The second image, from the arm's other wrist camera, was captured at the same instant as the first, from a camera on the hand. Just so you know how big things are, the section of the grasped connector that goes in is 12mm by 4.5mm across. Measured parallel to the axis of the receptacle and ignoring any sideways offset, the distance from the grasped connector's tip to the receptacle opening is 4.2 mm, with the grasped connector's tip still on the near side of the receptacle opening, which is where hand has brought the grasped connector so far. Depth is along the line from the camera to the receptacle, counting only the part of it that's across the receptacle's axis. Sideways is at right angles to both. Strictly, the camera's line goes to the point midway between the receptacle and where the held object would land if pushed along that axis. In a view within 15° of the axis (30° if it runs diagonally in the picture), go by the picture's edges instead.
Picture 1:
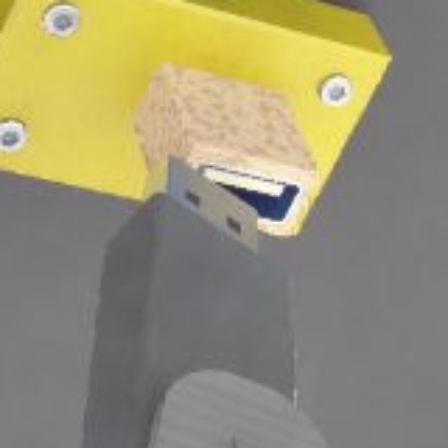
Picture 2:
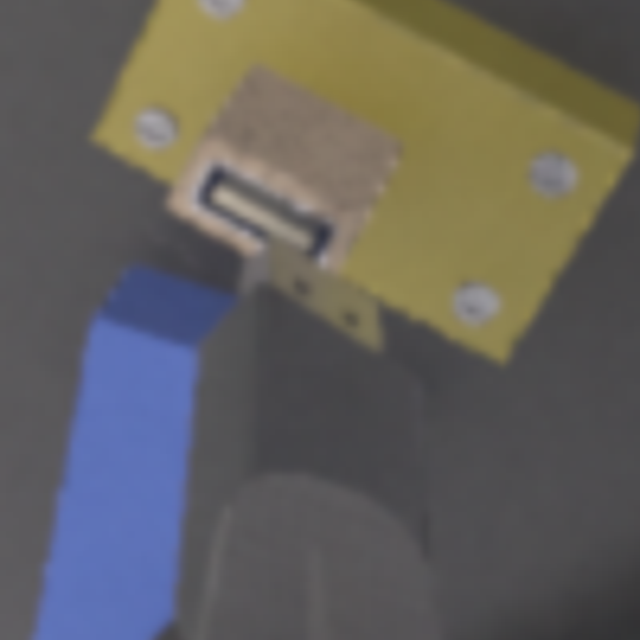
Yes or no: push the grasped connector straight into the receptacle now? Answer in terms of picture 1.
No. Swing the grasped connector's rear end 12° right and 9° away from the camera, pivoting on its tip. Roll it 14° counterclockwise, as seen from its rear end. Move the grasped connector 4.1 mm right and 5.3 mm away from the camera. Then guide it straight in.
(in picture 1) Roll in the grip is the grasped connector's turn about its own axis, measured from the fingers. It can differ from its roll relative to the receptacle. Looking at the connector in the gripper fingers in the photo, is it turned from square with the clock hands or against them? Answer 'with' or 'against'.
with
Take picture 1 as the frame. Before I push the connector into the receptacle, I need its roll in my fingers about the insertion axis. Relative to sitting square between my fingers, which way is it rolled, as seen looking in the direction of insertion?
Clockwise
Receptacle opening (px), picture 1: [241, 192]
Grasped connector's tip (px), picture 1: [201, 195]
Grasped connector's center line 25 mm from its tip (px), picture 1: [195, 345]
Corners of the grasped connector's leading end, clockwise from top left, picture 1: [168, 150], [259, 210], [233, 238], [143, 179]
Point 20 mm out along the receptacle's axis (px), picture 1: [290, 315]
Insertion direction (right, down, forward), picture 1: [-0.21, -0.45, 0.87]
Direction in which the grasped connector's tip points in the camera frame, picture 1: [0.04, -0.39, 0.92]
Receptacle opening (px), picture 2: [263, 215]
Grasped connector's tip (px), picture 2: [310, 283]
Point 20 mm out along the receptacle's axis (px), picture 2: [196, 323]
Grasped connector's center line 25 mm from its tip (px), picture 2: [307, 459]
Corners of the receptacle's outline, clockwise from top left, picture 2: [213, 159], [338, 227], [314, 270], [190, 202]
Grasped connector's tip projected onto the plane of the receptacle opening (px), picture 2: [323, 261]
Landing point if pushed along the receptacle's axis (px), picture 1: [192, 171]
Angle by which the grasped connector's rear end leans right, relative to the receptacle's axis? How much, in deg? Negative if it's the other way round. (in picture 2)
15
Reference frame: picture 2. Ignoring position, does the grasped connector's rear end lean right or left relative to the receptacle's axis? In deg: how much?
Right, 15°
